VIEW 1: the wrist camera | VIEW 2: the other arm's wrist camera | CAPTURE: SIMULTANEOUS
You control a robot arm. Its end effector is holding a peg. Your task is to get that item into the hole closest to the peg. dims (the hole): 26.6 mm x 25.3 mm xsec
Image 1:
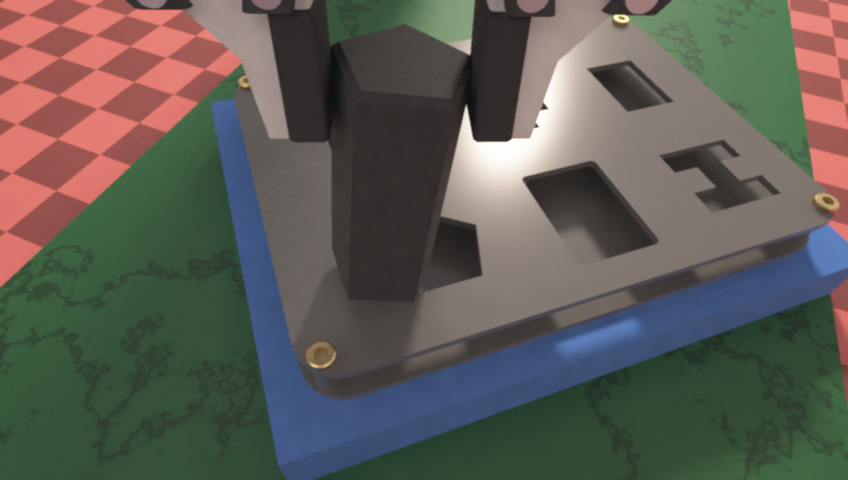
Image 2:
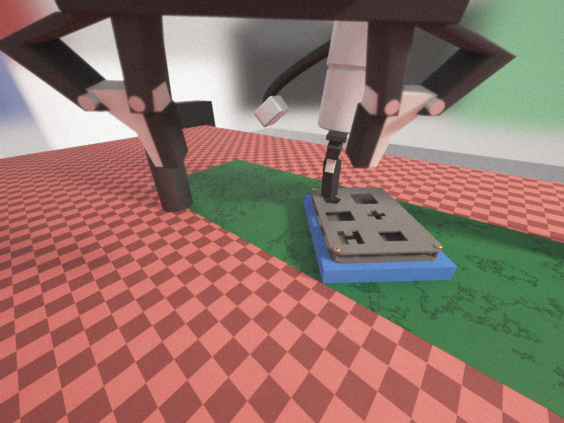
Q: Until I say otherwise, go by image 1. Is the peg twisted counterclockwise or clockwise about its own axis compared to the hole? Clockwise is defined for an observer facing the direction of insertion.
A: Clockwise
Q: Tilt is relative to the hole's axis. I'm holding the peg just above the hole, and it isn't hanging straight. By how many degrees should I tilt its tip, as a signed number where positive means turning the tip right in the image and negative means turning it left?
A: 5°
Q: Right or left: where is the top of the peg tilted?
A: right
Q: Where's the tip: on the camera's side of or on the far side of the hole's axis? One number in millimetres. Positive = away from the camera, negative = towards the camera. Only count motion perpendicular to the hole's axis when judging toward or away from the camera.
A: -7.0
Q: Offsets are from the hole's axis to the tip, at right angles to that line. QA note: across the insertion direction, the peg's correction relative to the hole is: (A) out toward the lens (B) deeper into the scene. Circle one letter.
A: B
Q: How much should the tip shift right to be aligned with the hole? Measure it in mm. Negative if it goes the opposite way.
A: 13.2
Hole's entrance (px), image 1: (435, 249)
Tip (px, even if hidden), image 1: (381, 267)
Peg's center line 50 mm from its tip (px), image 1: (401, 94)
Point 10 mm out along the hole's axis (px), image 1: (437, 223)
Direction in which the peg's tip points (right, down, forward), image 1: [-0.13, 0.63, 0.76]
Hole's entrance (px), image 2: (331, 199)
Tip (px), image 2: (328, 194)
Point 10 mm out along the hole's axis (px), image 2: (332, 193)
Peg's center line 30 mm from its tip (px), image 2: (330, 176)
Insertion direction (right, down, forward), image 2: [0.03, 0.87, 0.50]
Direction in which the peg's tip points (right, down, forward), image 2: [0.05, 0.82, 0.57]
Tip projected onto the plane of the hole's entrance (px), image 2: (328, 195)
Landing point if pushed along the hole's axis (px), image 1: (381, 269)
